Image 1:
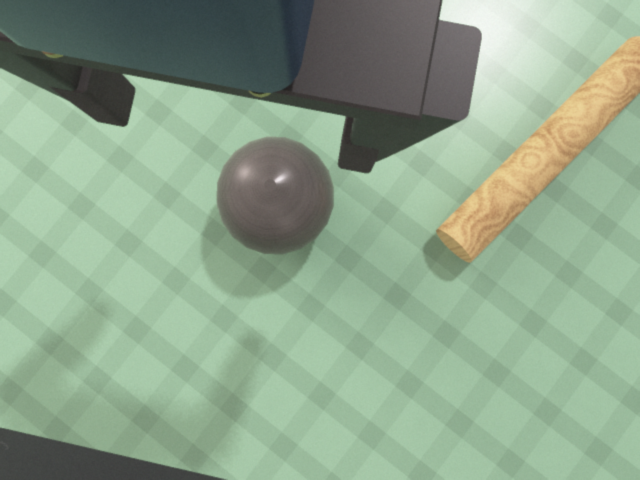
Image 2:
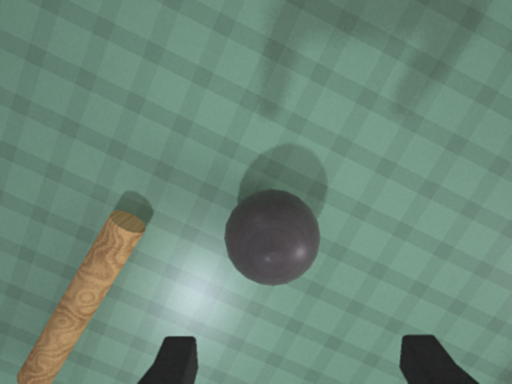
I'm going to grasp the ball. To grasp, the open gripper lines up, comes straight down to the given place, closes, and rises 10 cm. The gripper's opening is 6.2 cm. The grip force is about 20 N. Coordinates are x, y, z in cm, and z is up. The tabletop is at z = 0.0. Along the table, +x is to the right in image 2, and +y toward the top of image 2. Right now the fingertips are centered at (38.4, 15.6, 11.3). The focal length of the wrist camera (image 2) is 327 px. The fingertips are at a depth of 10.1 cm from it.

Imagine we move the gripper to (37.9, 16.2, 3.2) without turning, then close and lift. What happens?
It's held firmly, and lifts cleanly.
